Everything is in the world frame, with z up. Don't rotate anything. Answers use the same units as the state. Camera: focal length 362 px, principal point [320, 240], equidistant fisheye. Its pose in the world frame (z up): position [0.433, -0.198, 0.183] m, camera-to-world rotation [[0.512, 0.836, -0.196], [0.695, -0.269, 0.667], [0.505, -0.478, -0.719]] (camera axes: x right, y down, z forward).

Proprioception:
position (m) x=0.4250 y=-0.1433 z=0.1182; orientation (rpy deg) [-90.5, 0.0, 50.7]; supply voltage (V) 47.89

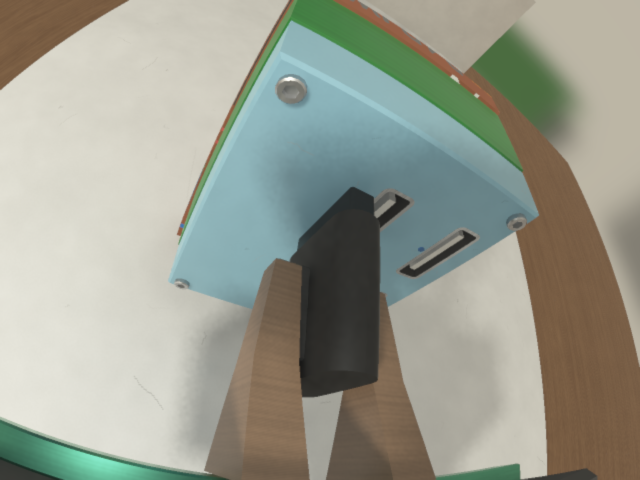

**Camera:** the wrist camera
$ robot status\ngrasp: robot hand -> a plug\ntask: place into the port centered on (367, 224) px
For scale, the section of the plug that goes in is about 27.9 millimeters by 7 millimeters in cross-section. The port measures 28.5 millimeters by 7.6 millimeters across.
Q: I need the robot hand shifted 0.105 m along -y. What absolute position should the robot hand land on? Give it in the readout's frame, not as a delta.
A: x=0.4250 y=-0.2483 z=0.1182
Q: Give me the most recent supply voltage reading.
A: 47.89 V
